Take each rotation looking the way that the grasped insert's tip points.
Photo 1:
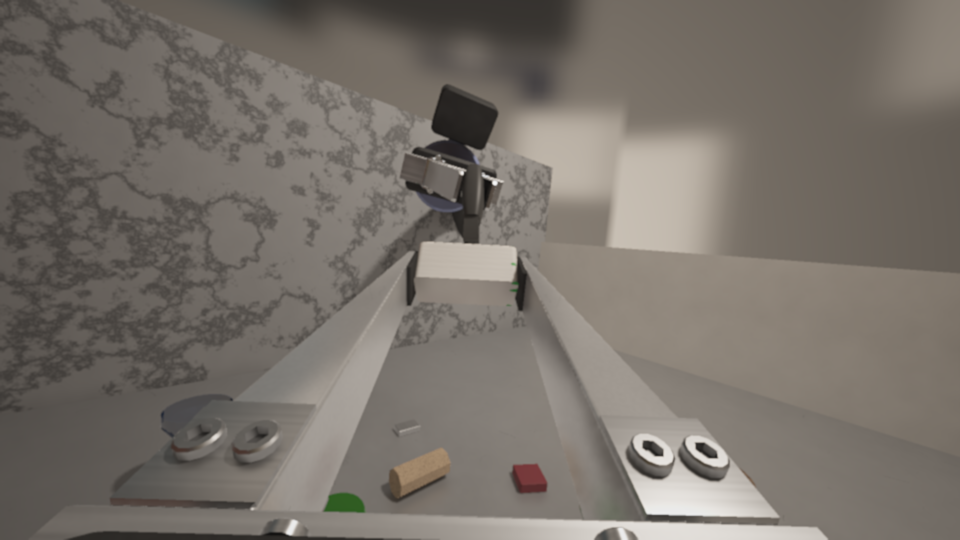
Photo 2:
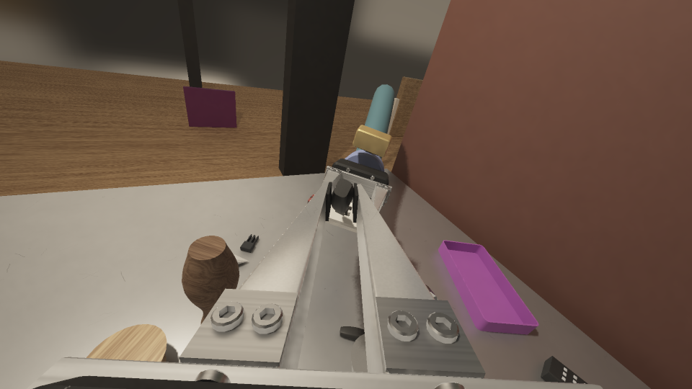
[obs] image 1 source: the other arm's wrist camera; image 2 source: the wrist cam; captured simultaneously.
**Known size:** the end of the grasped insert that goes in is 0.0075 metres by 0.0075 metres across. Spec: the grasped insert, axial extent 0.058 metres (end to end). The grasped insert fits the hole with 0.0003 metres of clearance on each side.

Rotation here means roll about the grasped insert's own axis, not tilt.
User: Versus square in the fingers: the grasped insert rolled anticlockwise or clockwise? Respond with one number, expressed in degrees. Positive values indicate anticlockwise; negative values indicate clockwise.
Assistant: -23
